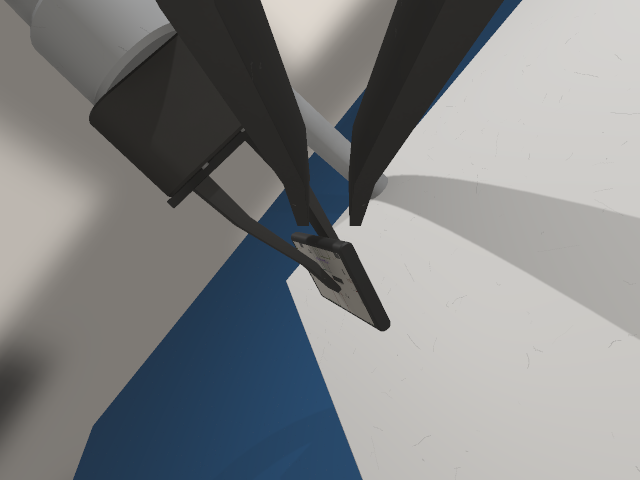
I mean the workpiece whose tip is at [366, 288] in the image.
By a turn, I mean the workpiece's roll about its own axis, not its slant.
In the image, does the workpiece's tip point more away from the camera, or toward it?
toward

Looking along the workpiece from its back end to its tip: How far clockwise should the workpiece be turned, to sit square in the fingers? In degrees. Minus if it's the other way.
15.9
